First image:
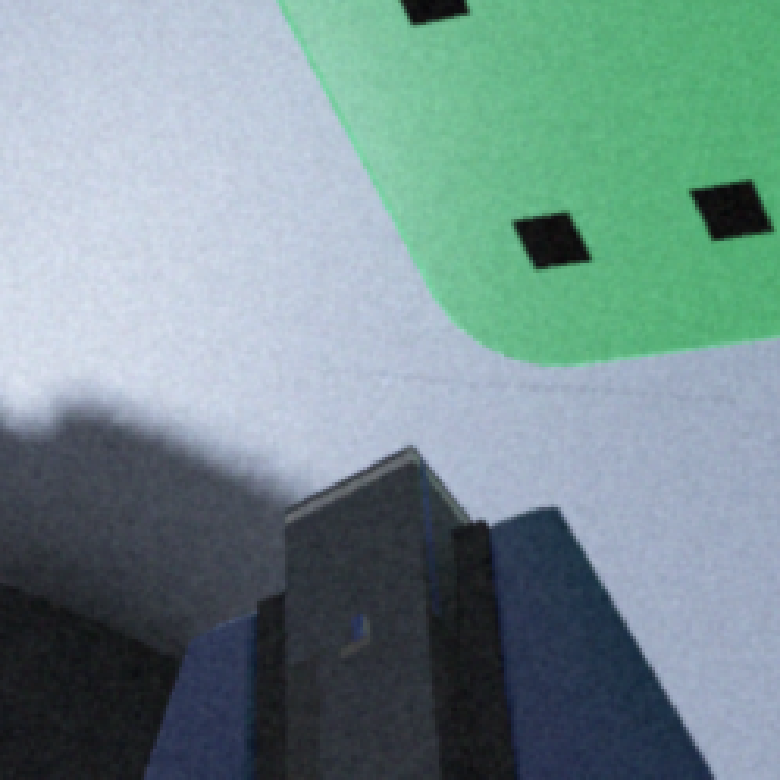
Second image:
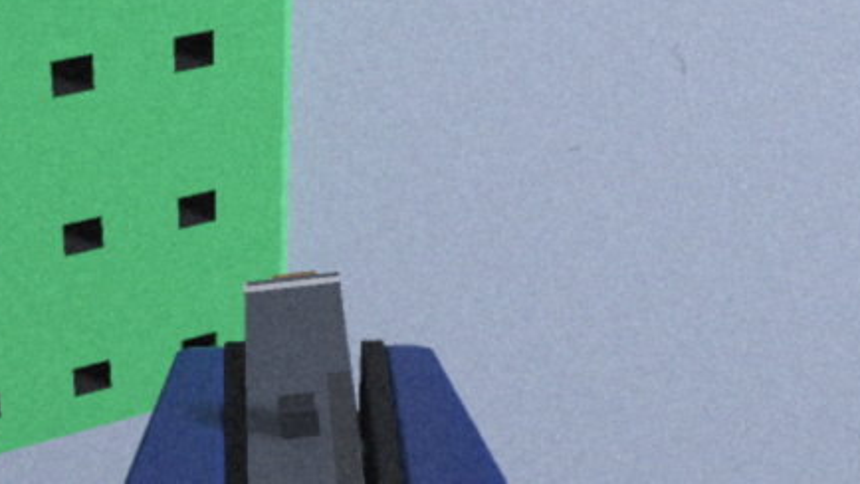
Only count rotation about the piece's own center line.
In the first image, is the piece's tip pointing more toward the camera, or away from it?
away
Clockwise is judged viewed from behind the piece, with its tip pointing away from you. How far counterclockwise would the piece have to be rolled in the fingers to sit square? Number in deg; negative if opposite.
-7
